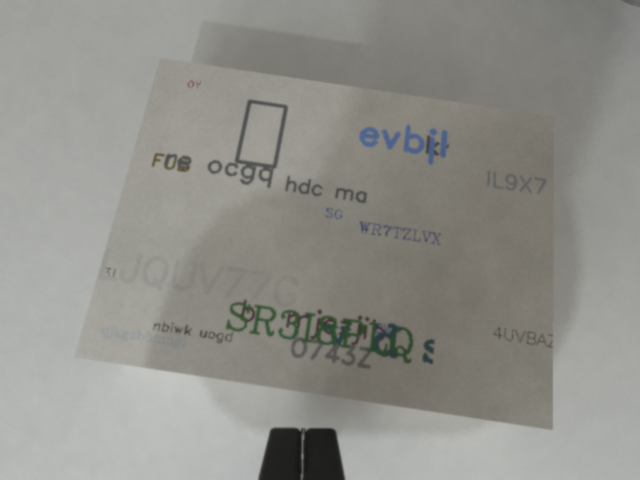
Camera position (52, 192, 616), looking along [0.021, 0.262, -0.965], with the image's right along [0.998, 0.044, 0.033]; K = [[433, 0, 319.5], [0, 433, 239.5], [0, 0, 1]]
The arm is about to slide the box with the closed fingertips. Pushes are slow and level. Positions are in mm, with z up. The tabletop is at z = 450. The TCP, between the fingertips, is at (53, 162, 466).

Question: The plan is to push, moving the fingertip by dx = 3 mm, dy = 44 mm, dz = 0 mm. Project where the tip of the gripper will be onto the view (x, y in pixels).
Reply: (317, 314)

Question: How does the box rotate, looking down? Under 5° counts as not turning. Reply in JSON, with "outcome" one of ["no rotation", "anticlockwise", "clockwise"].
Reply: {"outcome": "no rotation"}
